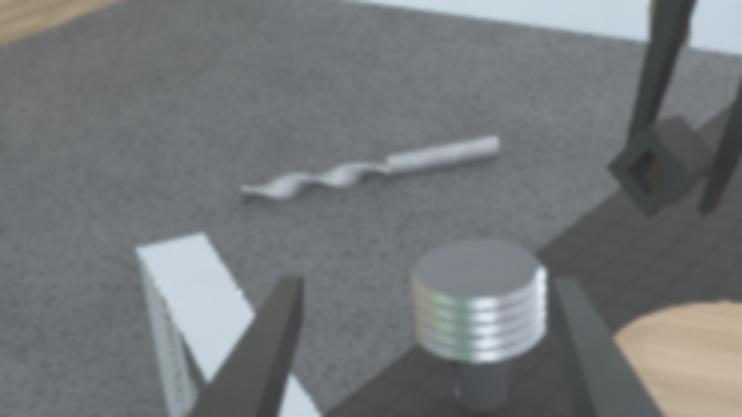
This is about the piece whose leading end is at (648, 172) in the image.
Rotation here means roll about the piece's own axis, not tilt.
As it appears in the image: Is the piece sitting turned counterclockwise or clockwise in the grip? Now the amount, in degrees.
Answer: Clockwise, 28.7°
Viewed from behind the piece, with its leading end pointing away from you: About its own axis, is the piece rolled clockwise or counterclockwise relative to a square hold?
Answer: Counterclockwise
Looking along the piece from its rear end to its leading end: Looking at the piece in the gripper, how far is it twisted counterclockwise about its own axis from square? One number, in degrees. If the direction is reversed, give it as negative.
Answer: 28.7
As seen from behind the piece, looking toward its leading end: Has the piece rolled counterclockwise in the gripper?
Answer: Yes
